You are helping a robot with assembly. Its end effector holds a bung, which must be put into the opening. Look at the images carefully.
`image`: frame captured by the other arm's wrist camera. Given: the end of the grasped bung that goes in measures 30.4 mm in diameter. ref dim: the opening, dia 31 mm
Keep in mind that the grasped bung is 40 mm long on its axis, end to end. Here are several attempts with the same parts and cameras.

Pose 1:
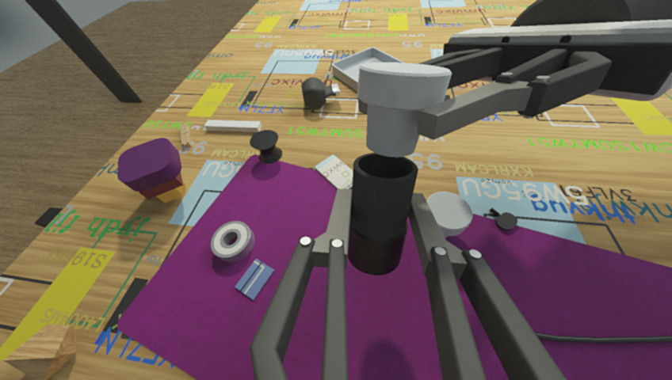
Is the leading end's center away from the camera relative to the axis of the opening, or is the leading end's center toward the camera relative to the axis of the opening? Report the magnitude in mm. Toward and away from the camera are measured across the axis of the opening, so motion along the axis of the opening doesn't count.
7 mm away
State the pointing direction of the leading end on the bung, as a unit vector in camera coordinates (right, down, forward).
[-0.03, 0.82, 0.57]

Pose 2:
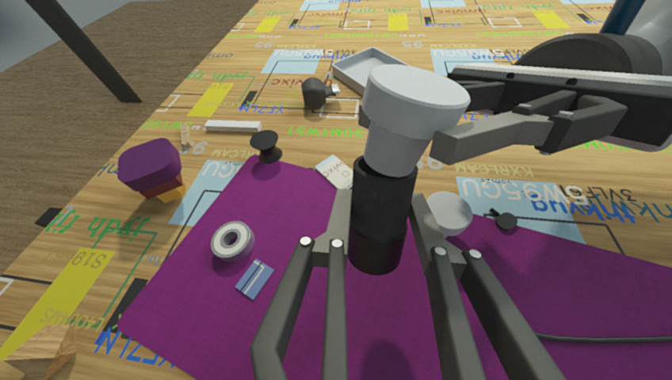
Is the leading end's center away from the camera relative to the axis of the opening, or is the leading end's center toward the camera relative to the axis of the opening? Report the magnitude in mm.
5 mm toward
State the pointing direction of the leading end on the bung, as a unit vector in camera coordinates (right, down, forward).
[-0.15, 0.70, 0.70]

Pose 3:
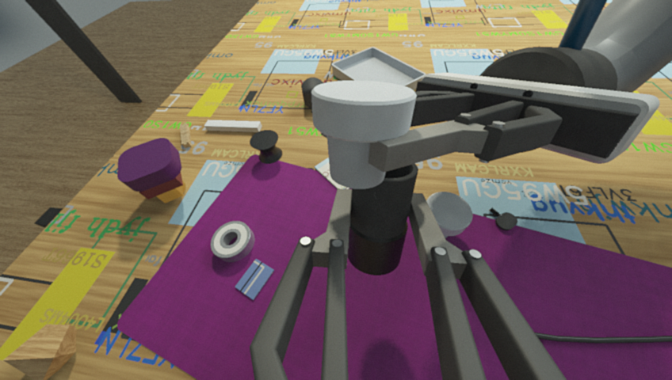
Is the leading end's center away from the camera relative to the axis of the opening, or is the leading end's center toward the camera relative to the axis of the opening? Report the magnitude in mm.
17 mm toward
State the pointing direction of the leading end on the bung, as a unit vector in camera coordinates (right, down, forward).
[-0.01, 0.82, 0.57]

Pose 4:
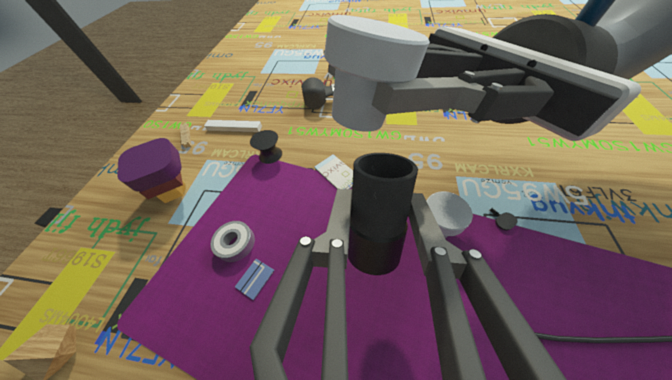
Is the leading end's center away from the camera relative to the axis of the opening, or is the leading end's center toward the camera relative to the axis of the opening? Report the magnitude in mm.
2 mm away
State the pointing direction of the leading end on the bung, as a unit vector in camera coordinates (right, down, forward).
[-0.16, 0.71, 0.68]

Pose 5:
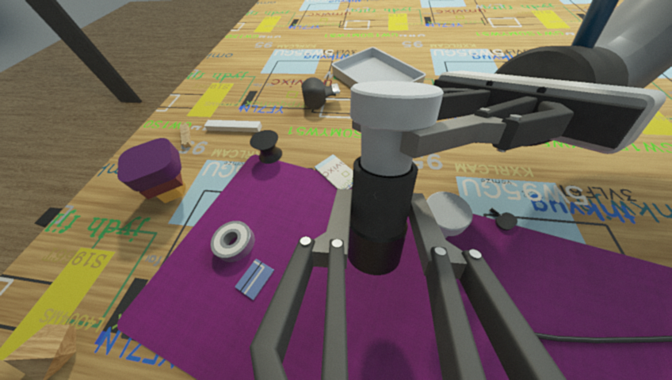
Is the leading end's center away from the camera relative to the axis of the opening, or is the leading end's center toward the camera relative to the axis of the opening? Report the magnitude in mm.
0 mm
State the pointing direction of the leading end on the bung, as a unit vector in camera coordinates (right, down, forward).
[0.00, 0.84, 0.54]

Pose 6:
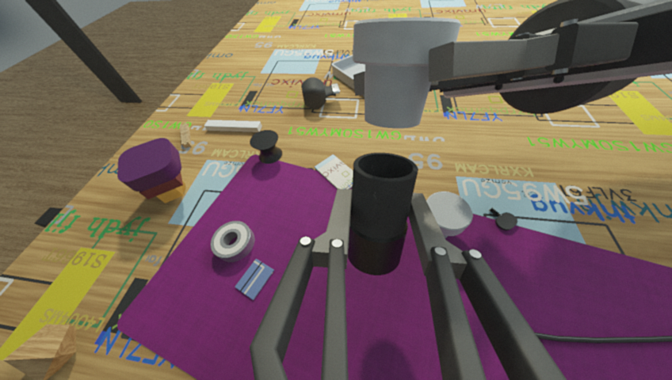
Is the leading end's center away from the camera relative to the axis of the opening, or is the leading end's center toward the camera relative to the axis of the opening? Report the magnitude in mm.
0 mm
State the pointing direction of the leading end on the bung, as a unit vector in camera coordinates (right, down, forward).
[0.00, 0.84, 0.54]

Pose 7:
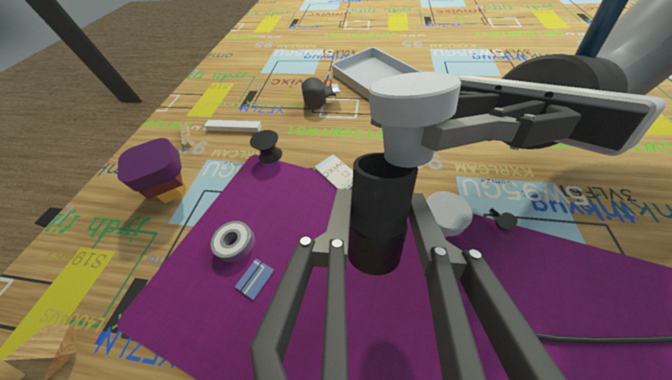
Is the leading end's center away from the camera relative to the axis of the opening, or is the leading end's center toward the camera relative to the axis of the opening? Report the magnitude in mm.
12 mm away
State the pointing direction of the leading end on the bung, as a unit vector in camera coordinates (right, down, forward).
[0.14, 0.79, 0.60]

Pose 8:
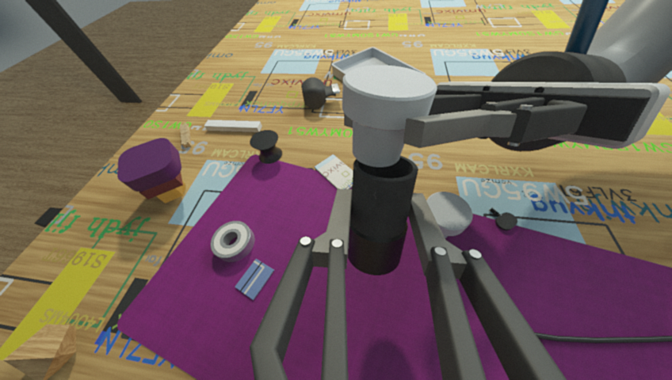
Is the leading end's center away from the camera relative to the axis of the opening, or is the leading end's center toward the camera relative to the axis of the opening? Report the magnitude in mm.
5 mm away
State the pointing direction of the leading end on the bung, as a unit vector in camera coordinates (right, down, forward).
[-0.03, 0.71, 0.70]
